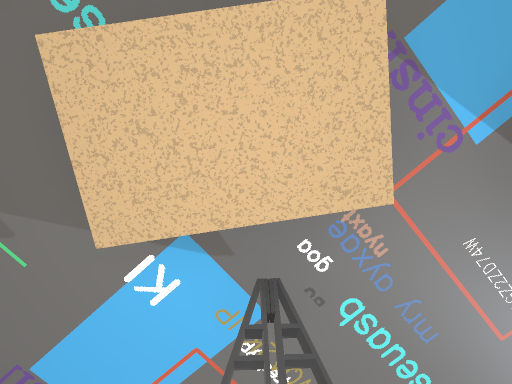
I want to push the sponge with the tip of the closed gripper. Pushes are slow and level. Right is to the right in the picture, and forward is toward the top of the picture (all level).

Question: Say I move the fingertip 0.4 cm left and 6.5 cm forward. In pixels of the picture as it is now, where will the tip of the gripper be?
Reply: (259, 138)

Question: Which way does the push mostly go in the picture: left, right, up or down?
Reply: up

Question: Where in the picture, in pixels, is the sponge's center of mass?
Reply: (232, 128)

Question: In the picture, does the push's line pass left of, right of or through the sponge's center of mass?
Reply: Right of it

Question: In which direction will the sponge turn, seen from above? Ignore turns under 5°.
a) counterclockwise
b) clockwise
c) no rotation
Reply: a

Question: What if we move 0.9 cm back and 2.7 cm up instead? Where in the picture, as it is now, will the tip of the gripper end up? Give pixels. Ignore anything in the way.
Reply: (273, 345)
